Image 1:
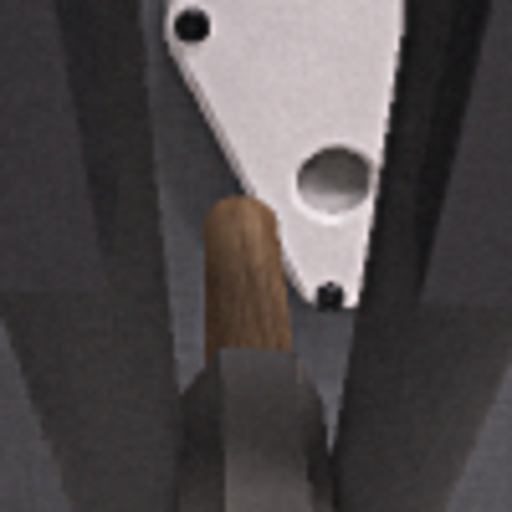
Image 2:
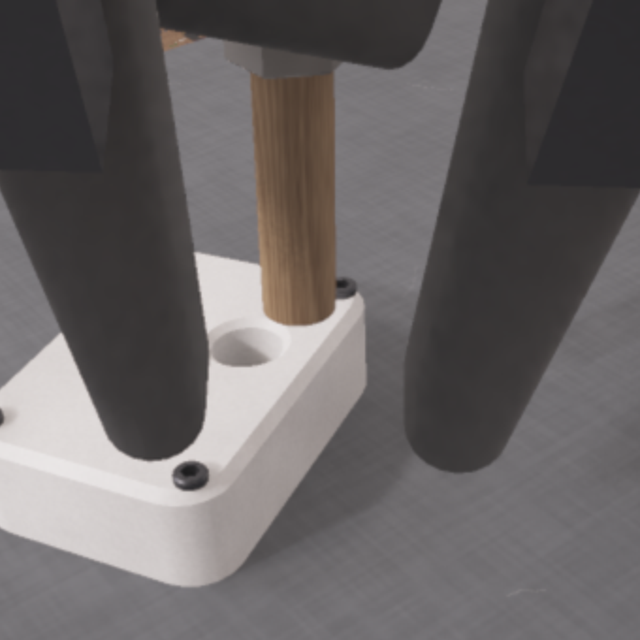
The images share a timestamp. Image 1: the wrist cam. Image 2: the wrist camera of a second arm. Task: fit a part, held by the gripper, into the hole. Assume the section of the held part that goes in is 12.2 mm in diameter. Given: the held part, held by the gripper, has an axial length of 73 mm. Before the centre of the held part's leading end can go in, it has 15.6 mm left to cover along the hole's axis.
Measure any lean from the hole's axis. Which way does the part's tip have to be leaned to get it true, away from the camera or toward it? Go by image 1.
Away

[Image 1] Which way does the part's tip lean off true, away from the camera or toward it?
Toward

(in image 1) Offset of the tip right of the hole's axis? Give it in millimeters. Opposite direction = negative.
-16.8

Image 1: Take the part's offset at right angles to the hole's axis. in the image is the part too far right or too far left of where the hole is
too far left

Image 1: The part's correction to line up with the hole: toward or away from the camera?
Away

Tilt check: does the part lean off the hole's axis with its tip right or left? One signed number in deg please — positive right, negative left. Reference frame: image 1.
1
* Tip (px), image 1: [241, 227]
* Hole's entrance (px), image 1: [335, 185]
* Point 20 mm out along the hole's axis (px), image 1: [349, 244]
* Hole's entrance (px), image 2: [246, 341]
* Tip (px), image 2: [299, 306]
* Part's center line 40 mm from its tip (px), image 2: [292, 70]
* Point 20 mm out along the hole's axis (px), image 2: [236, 245]
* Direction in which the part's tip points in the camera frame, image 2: [0.05, 0.78, 0.63]
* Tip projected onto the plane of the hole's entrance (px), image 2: [304, 382]
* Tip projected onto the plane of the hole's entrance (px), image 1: [236, 182]
